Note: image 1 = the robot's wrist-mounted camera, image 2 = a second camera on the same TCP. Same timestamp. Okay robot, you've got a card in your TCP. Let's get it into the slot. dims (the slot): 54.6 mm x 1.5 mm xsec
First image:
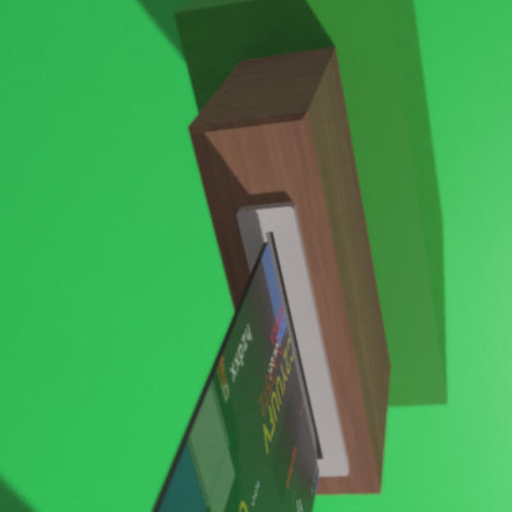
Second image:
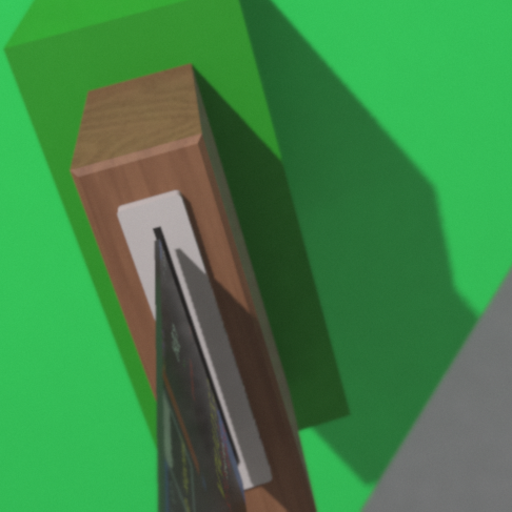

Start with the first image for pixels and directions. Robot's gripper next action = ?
It's lined up and straight, so push it straight in.
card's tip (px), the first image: x=293, y=363
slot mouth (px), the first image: x=296, y=352
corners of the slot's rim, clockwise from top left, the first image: x=266, y=236, x=273, y=235, x=322, y=455, x=315, y=456
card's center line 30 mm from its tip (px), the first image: x=263, y=476
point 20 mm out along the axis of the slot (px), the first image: x=278, y=420
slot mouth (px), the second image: x=200, y=356
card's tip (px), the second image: x=201, y=368
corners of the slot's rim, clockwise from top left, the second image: x=153, y=232, x=162, y=230, x=241, y=465, x=234, y=468
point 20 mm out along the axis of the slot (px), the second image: x=206, y=427
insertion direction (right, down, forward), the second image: [-0.18, -0.34, 0.92]
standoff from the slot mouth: 4 mm
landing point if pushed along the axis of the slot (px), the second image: x=200, y=356
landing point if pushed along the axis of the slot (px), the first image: x=296, y=352
